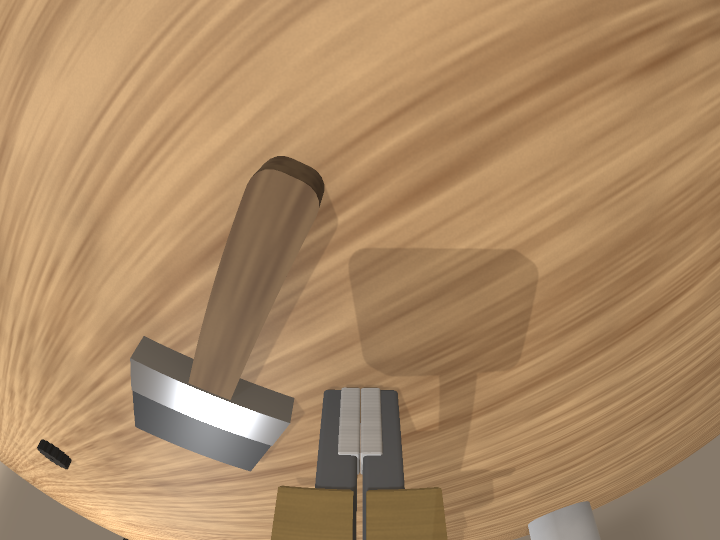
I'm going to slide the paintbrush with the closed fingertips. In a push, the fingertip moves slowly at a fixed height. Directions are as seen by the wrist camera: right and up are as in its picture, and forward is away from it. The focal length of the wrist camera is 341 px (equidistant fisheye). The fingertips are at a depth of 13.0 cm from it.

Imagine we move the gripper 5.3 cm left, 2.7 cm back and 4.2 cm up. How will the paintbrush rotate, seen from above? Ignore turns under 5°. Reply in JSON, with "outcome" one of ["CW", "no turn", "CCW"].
{"outcome": "CCW"}

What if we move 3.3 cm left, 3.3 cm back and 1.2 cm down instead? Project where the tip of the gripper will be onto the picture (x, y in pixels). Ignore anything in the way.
[262, 465]
